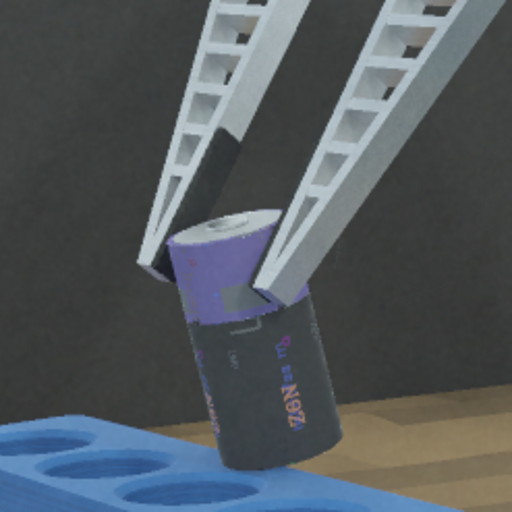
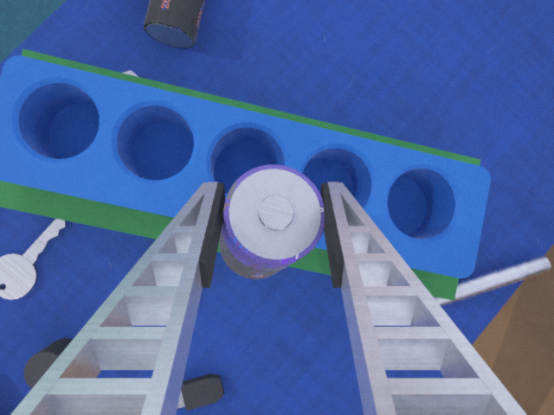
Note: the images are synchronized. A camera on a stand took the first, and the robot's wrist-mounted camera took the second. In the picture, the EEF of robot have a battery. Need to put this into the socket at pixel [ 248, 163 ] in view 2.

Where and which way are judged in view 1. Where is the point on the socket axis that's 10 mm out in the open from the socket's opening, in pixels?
[188, 448]
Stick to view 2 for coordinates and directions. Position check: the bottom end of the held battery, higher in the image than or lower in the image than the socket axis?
Lower
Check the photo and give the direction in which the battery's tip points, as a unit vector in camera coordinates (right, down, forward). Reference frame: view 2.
[-0.15, 0.24, 0.96]
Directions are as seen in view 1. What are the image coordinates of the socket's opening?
[190, 488]
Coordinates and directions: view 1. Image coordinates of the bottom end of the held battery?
[282, 448]
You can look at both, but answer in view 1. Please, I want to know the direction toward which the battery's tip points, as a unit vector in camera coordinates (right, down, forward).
[0.24, 0.97, 0.09]
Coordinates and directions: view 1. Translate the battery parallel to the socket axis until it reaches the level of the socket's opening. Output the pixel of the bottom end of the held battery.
[283, 461]
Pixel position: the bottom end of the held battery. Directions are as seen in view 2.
[255, 242]
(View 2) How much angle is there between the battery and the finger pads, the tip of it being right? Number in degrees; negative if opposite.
-8.8
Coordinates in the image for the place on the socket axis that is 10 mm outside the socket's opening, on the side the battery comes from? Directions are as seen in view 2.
[248, 160]
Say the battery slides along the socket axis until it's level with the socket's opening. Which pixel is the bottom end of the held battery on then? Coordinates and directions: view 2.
[255, 242]
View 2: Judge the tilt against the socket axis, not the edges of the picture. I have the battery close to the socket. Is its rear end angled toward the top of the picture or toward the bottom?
Top
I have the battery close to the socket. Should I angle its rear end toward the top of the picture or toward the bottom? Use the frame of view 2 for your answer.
Bottom
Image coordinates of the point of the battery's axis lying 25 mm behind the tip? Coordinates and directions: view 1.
[260, 358]
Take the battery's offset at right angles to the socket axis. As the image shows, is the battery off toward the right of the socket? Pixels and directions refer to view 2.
Yes
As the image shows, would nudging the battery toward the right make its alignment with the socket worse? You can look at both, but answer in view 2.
Yes
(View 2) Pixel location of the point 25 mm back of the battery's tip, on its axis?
[262, 233]
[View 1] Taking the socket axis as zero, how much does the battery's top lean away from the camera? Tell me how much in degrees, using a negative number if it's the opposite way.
-5.9
